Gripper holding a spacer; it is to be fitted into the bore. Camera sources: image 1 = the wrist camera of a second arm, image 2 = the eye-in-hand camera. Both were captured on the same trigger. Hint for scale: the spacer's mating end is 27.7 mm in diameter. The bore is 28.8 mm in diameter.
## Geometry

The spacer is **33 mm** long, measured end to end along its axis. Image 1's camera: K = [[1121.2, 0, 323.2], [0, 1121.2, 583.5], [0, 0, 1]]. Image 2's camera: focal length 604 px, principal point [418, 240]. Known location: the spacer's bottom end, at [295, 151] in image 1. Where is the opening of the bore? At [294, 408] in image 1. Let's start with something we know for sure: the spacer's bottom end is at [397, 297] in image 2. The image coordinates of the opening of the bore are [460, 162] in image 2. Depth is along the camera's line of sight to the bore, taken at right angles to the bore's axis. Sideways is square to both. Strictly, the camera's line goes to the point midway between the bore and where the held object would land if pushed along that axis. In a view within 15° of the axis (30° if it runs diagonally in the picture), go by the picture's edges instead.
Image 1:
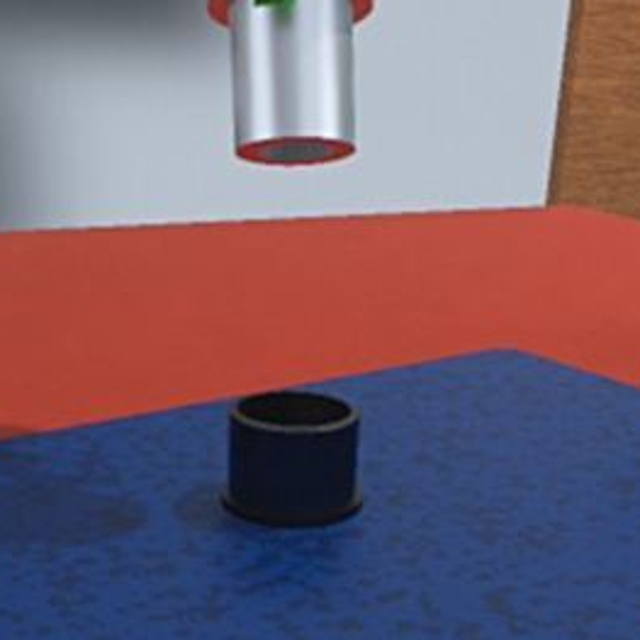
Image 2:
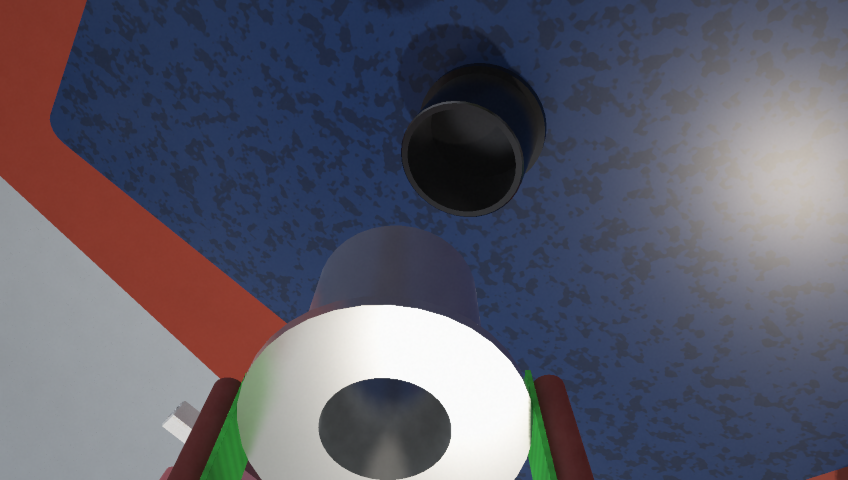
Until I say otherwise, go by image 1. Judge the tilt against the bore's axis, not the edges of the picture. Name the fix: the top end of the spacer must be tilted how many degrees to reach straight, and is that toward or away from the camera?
19 degrees toward the camera
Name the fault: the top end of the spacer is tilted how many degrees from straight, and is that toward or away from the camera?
19 degrees away from the camera
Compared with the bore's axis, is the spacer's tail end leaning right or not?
No
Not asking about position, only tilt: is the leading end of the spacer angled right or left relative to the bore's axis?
Right
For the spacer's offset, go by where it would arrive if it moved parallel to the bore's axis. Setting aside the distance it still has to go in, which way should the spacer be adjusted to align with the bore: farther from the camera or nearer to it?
Nearer
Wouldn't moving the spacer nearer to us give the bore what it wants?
Yes
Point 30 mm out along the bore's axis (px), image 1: [297, 285]
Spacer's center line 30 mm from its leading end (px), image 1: [290, 12]
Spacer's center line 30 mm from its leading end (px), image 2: [386, 416]
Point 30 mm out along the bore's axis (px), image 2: [424, 222]
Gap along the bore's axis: 59.0 mm
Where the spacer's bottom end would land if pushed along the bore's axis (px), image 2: [477, 155]
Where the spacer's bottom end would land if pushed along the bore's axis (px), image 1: [288, 402]
